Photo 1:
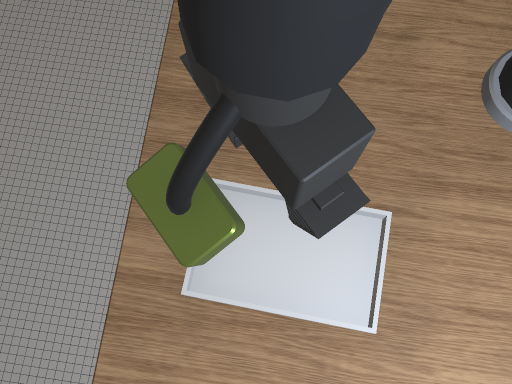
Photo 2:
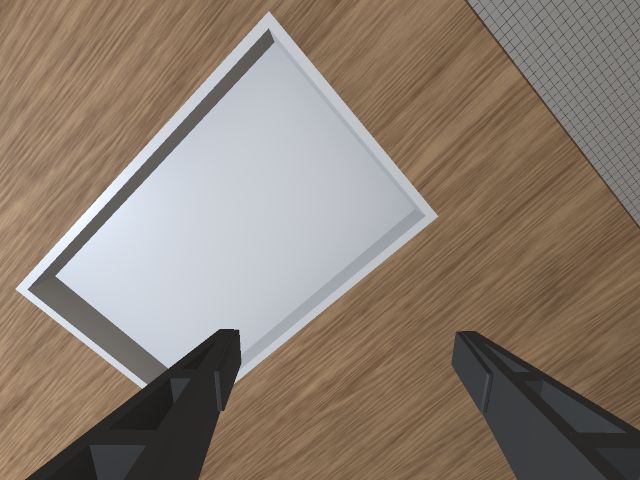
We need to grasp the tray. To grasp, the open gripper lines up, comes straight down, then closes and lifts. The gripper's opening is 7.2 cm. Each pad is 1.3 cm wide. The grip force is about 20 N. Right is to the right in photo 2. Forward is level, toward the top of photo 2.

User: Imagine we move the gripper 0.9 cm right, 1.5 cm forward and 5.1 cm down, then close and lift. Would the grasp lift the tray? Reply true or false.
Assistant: true

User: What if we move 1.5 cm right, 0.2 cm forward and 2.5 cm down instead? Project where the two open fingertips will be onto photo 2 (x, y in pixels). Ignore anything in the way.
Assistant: (290, 304) and (465, 306)

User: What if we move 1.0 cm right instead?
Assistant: (271, 346) and (483, 347)

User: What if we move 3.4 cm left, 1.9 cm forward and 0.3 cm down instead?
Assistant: (135, 292) and (353, 294)

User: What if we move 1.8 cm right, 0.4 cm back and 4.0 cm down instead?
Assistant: (300, 303) and (456, 304)

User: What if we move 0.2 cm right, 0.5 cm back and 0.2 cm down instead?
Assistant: (249, 355) and (455, 357)

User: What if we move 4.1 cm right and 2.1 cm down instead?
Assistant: (354, 315) and (533, 317)
